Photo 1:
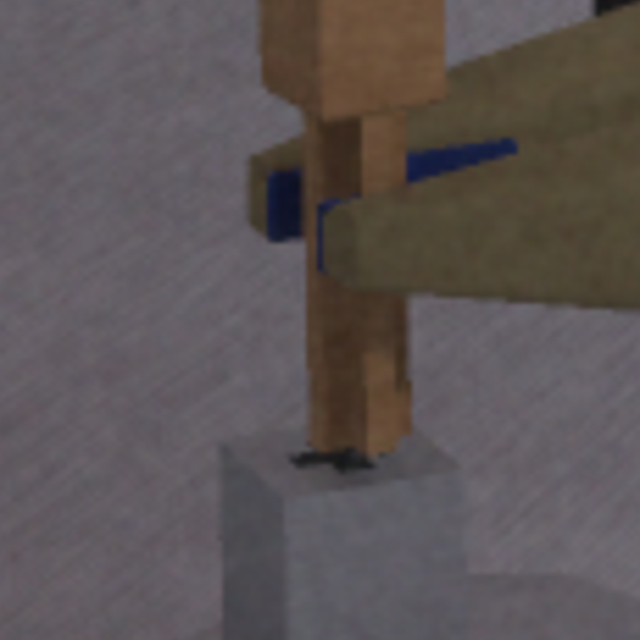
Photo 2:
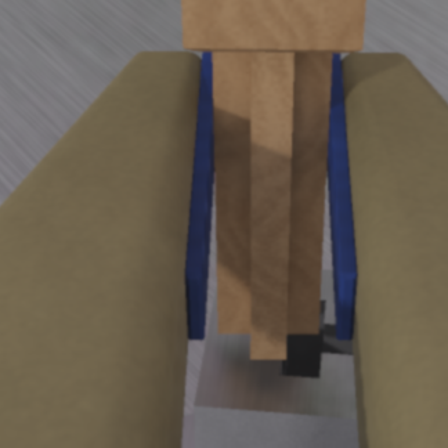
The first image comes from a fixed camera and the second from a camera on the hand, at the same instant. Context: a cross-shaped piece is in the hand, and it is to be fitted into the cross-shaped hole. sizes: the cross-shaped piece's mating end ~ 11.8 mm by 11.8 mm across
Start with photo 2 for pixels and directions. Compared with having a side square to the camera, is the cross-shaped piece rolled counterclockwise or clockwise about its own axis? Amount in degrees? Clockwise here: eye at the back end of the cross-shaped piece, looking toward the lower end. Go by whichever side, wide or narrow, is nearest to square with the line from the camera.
counterclockwise, 0.5 degrees
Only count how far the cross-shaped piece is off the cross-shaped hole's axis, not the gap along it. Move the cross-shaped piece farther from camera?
Yes
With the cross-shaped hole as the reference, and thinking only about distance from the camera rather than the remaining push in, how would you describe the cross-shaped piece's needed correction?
Further from the camera
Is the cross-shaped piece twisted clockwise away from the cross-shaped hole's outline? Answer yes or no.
No
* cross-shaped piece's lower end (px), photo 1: (360, 438)
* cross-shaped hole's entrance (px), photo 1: (340, 454)
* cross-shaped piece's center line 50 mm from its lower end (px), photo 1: (352, 45)
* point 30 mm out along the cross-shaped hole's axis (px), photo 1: (336, 221)
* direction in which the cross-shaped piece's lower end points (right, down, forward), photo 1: [-0.01, 0.98, 0.22]
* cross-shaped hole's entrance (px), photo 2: (303, 336)
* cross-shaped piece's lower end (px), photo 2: (268, 321)
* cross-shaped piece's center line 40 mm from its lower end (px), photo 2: (272, 38)
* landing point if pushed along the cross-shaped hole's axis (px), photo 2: (268, 339)
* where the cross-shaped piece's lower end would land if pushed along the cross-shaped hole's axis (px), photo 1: (360, 463)
